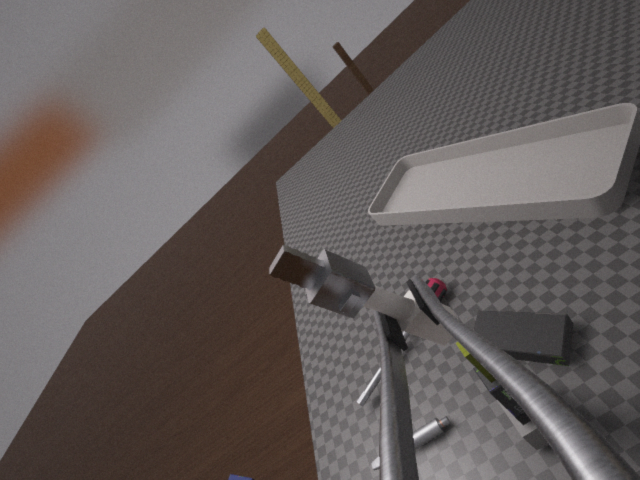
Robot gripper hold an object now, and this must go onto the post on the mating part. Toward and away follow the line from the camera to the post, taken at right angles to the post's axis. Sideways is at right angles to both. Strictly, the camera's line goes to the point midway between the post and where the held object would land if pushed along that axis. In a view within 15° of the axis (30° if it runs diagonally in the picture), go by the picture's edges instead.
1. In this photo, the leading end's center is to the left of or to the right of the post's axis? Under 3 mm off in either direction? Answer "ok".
ok
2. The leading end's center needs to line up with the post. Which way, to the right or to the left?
right
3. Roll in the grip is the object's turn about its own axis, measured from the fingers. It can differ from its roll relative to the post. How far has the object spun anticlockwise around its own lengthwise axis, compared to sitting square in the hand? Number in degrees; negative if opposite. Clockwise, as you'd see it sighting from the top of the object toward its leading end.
-1
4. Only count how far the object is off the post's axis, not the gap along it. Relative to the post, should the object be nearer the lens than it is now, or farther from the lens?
Nearer
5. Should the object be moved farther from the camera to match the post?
No
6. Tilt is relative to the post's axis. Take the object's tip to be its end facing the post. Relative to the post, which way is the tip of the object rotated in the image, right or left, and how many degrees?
Right, 18 degrees
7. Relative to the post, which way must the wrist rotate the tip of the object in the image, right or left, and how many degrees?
Left, 18 degrees
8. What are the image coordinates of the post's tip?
[467, 344]
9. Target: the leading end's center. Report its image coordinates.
[447, 326]
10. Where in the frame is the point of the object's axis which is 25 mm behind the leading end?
[405, 310]
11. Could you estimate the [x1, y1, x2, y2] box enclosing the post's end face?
[455, 332, 480, 357]
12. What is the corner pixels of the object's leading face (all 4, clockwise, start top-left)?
[449, 306], [463, 326], [444, 346], [432, 326]
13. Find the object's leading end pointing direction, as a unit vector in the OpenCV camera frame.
[0.85, 0.37, 0.38]
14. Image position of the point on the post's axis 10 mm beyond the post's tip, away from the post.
[457, 334]
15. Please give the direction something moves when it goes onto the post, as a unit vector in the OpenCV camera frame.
[0.65, 0.61, 0.45]
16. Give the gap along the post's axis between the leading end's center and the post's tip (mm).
15.3
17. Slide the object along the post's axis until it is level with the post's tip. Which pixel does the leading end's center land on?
[463, 342]
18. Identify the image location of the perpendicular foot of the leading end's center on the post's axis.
[452, 328]
